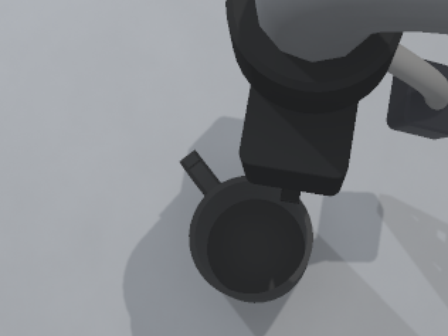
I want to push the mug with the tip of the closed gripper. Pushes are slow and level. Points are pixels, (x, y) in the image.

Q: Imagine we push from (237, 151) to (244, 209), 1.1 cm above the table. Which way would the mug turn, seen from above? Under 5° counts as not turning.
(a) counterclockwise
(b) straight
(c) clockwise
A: b
